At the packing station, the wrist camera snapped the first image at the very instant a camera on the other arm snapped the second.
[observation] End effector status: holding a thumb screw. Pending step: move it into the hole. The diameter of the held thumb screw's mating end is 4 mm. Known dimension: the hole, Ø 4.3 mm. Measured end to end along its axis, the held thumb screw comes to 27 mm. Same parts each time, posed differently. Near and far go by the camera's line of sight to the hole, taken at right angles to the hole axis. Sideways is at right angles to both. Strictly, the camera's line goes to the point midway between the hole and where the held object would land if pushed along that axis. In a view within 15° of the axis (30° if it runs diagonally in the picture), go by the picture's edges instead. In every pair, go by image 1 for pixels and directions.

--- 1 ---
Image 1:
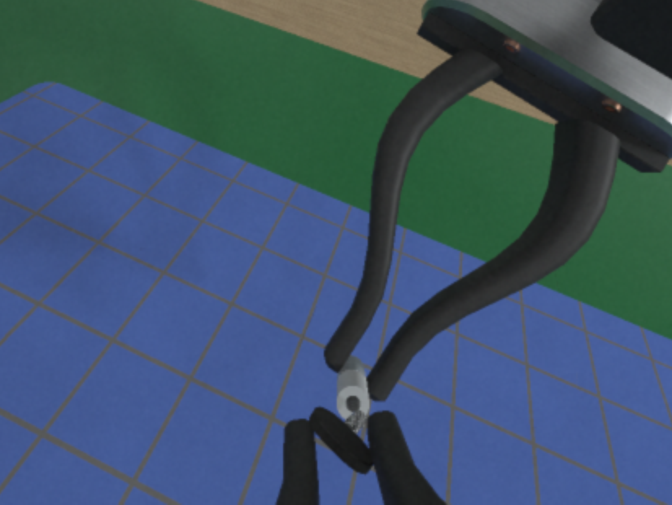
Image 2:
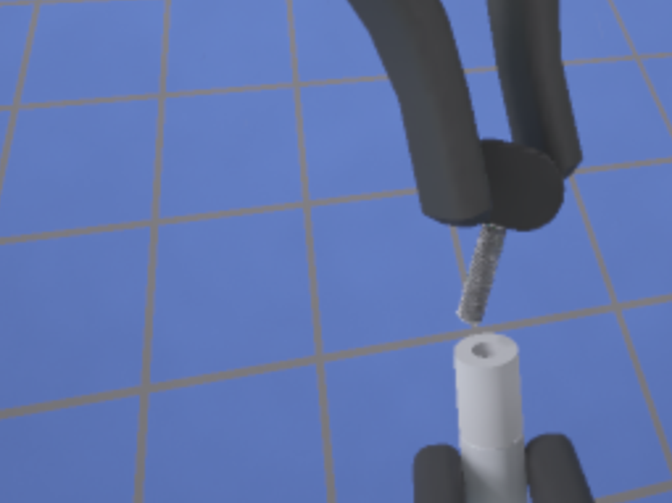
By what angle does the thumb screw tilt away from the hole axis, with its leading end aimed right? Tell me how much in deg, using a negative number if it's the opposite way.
+13
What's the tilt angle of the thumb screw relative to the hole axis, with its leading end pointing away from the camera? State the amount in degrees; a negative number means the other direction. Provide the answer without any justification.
+14
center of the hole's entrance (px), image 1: [353, 403]
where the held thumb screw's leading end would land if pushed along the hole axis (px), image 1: [358, 409]

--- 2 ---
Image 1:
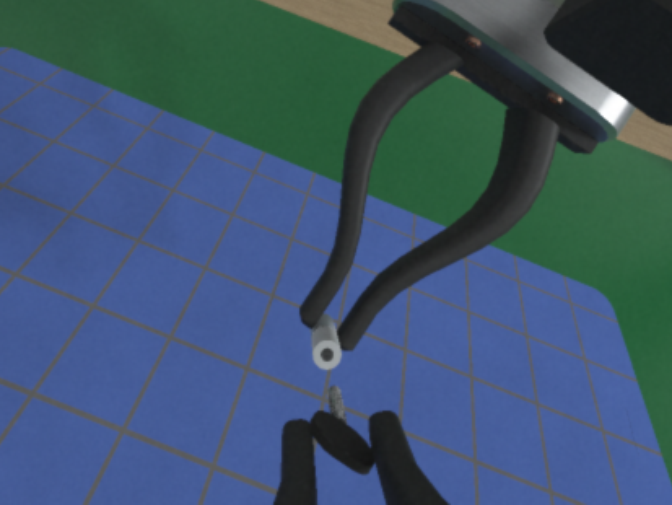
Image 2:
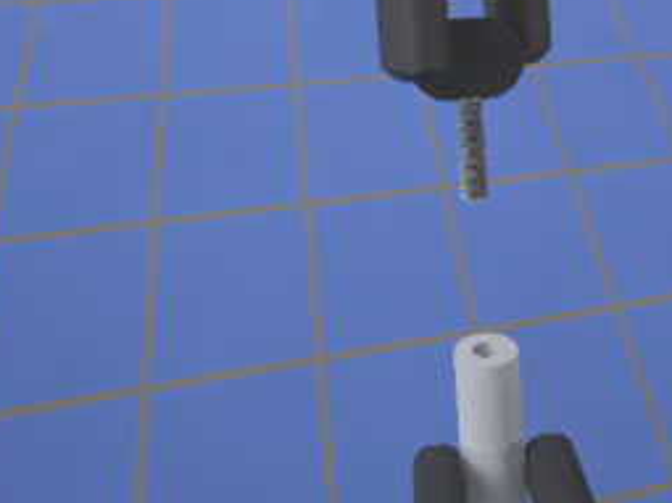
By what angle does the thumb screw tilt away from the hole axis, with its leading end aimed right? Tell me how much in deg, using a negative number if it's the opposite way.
0
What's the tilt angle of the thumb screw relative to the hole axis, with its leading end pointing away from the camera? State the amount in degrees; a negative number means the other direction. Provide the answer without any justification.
0
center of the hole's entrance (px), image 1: [327, 354]
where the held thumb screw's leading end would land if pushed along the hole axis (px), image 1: [327, 354]

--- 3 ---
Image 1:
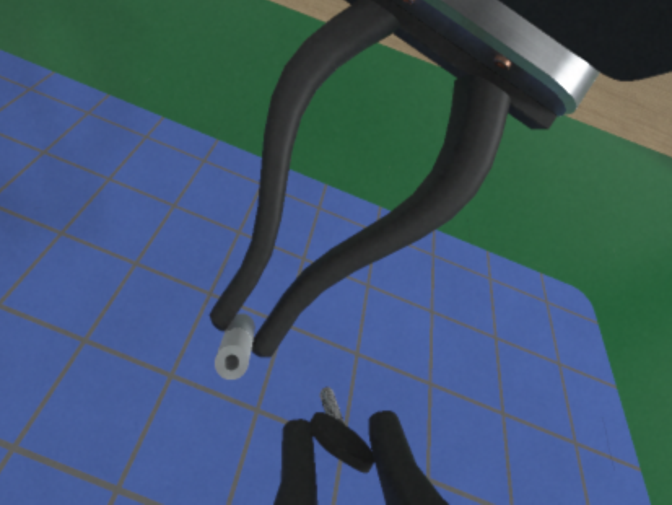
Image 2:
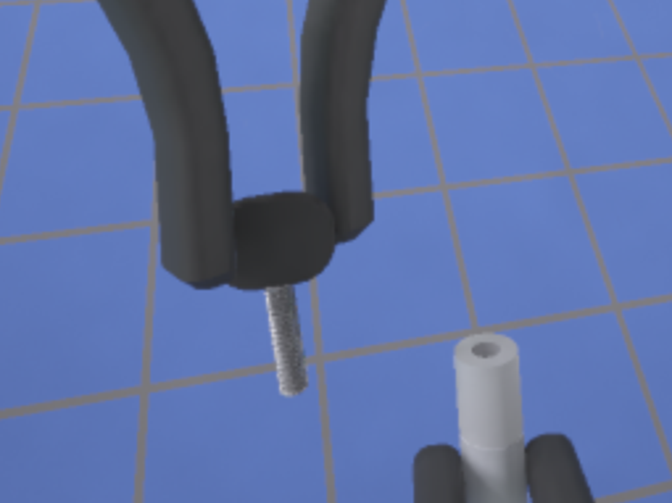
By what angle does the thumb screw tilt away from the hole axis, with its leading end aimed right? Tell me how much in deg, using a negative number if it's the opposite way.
-5
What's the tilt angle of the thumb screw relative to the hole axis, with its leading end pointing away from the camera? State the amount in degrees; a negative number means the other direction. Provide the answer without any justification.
+1
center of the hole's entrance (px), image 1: [231, 362]
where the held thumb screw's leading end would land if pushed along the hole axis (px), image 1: [326, 391]

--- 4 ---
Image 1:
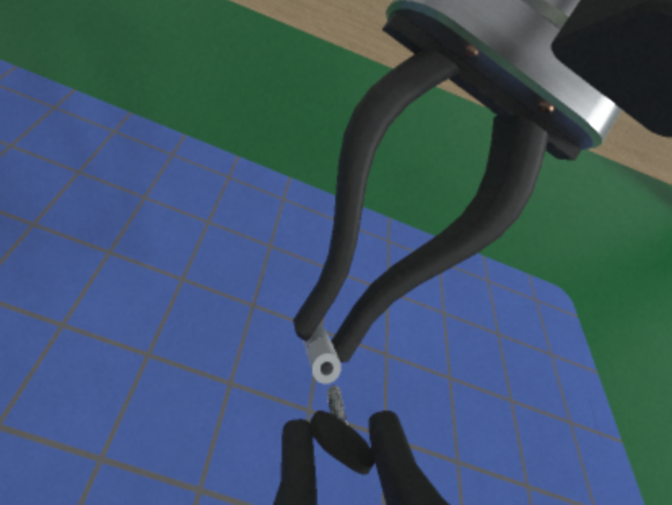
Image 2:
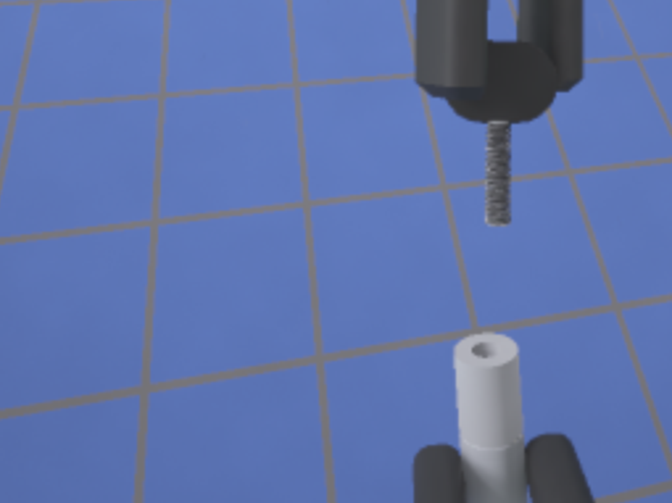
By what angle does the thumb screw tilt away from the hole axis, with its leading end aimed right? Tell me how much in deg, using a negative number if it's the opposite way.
+6
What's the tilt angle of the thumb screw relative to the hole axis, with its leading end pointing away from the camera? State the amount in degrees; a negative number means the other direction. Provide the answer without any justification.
+2
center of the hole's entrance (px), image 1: [326, 368]
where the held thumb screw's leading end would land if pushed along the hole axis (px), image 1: [322, 360]
